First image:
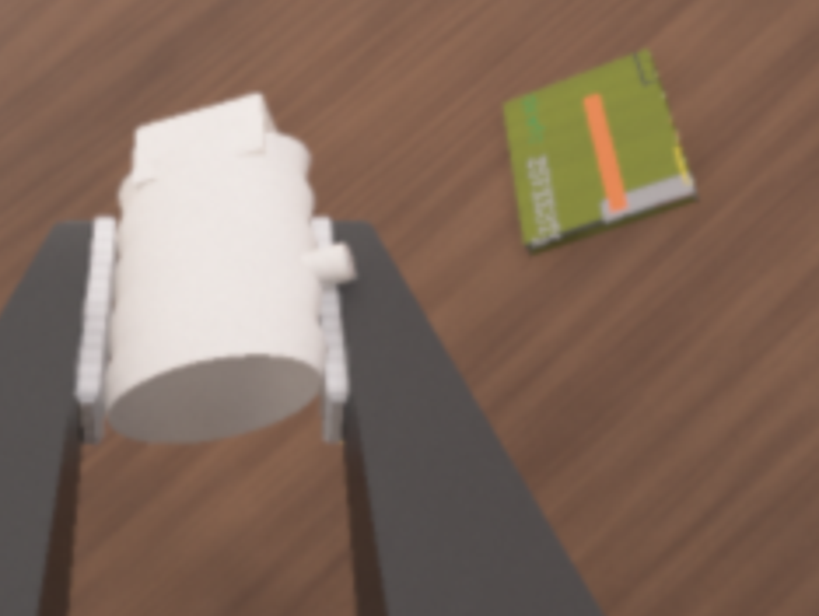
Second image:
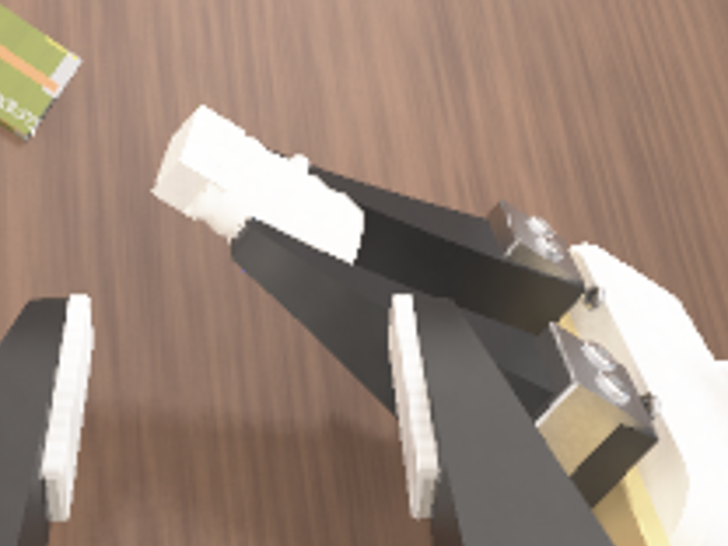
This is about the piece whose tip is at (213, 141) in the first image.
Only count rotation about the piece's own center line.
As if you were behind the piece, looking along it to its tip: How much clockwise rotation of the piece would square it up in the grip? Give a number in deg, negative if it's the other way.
20
